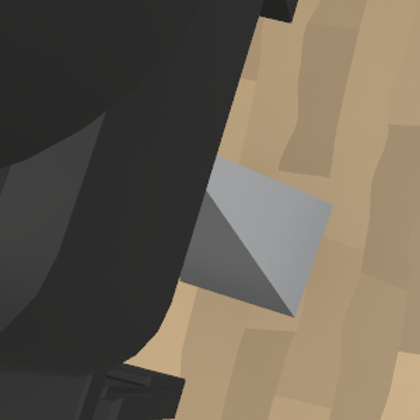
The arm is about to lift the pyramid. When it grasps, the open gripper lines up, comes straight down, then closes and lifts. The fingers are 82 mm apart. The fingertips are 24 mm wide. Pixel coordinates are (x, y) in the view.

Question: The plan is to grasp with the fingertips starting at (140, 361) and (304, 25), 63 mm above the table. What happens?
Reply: It's held firmly, and lifts cleanly.
